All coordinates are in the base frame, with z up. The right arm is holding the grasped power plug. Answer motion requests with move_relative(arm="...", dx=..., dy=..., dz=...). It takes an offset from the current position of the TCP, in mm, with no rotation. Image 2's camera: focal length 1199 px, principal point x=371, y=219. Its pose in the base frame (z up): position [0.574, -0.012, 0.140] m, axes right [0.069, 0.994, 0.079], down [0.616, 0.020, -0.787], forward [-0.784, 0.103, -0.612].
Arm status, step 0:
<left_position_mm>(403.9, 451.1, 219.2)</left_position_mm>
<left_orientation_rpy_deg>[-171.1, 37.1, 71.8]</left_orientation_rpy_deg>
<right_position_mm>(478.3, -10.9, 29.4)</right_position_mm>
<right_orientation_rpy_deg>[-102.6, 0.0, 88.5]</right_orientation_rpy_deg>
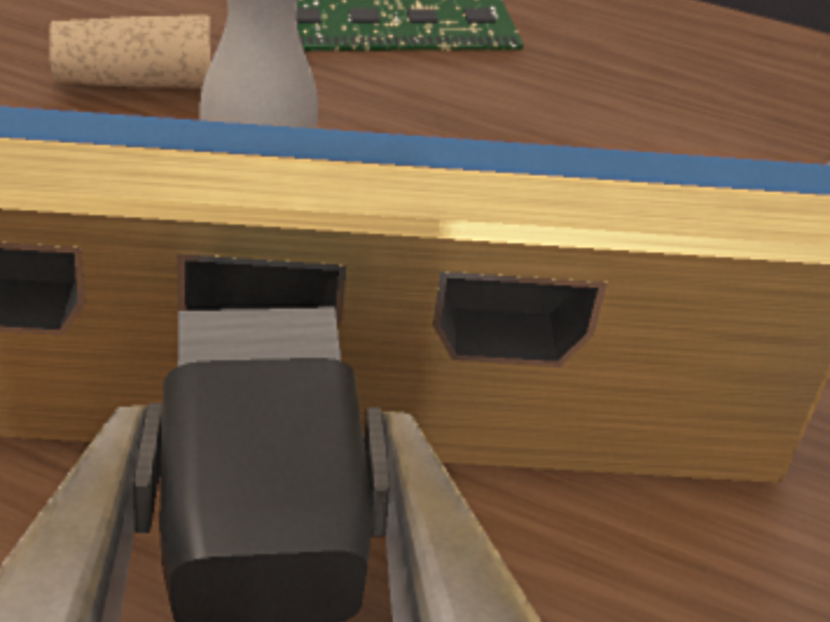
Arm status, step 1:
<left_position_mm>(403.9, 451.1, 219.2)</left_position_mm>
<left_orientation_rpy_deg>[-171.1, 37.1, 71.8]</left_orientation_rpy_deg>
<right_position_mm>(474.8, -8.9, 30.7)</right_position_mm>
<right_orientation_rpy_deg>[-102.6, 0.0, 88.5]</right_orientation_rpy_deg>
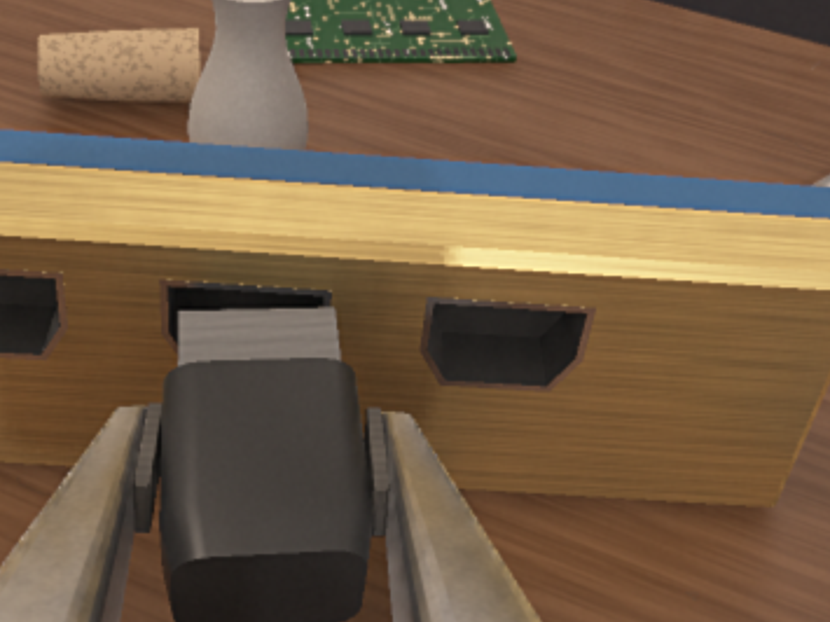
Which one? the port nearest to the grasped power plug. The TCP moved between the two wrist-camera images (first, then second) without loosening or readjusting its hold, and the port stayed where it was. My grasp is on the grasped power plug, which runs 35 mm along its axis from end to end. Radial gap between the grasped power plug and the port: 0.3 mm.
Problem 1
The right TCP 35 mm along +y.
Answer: move_relative(arm="right", dx=0.0, dy=35.0, dz=0.0)
